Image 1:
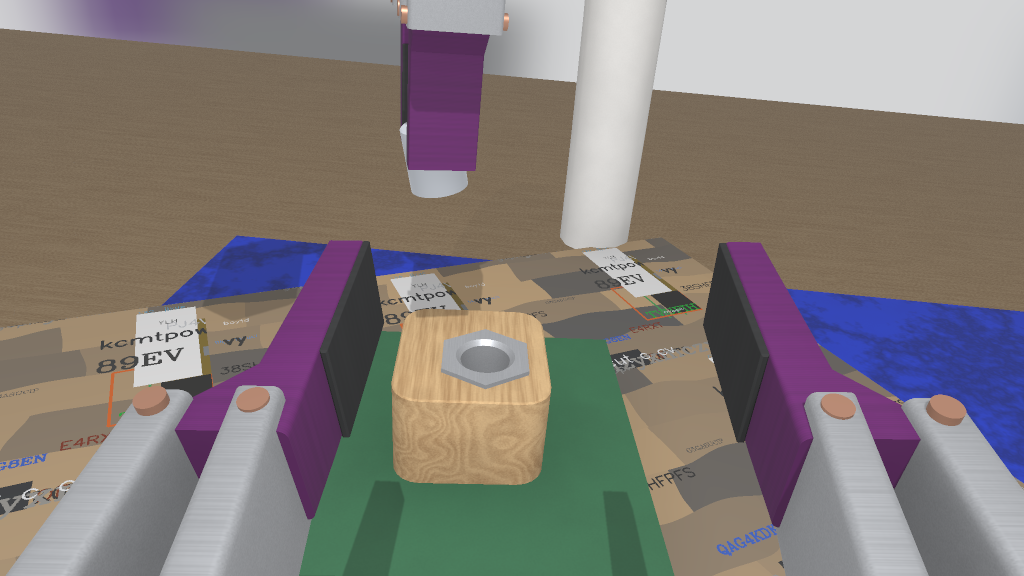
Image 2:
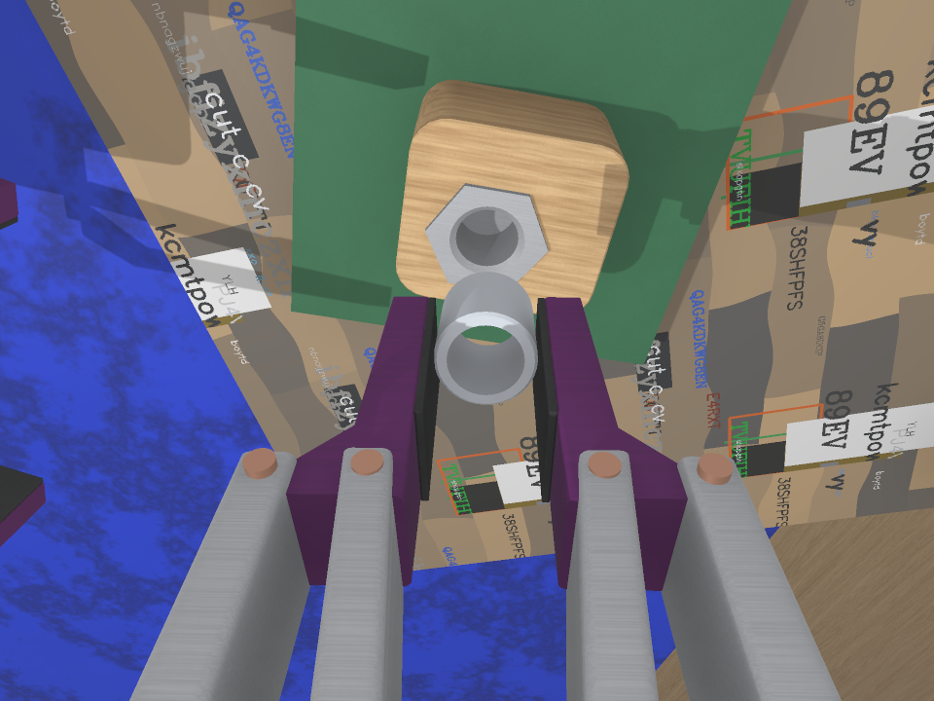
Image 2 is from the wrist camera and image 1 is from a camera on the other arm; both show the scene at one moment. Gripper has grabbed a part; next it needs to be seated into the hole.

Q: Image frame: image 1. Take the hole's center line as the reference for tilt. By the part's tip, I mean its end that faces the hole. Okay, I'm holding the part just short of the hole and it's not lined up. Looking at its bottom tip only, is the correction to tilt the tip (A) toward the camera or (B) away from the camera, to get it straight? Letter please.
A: A
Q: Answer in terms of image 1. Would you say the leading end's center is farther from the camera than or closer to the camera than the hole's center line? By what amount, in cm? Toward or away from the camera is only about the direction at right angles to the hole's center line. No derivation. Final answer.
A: Closer, 0.3 cm
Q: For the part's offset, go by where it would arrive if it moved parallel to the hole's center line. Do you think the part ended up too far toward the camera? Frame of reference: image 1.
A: Yes
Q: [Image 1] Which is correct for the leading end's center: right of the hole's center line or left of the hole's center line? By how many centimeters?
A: Left, 2.0 cm
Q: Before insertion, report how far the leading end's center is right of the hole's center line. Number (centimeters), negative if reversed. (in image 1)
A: -2.0
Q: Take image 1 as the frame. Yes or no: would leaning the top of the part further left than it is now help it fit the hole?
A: no
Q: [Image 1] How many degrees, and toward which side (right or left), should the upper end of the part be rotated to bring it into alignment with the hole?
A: 10° to the right
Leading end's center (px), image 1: [439, 186]
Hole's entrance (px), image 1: [485, 355]
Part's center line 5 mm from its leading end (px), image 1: [437, 172]
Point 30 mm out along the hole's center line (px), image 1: [489, 291]
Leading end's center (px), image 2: [487, 314]
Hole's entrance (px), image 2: [487, 241]
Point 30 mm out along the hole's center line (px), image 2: [486, 290]
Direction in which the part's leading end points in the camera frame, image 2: [0.04, -0.44, 0.90]
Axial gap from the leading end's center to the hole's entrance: 7.3 cm
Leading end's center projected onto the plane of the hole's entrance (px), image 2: [488, 182]
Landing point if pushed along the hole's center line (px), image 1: [436, 358]
